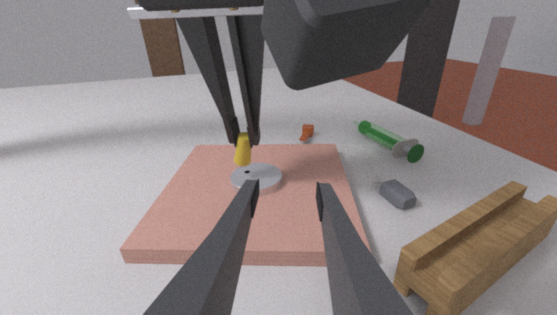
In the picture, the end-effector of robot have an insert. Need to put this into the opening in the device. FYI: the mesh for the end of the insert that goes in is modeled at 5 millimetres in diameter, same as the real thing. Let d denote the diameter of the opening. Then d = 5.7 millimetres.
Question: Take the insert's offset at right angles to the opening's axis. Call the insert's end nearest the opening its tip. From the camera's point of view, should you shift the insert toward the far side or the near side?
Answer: The far side

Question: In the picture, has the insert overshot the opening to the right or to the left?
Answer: It has overshot to the left.

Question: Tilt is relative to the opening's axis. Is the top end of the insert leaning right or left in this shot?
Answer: Right.

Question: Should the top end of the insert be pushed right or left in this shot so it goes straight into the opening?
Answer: Left.

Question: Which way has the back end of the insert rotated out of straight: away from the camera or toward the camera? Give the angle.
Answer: Toward the camera, 16°

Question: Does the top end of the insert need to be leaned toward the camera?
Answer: No

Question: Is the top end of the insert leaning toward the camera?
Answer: Yes
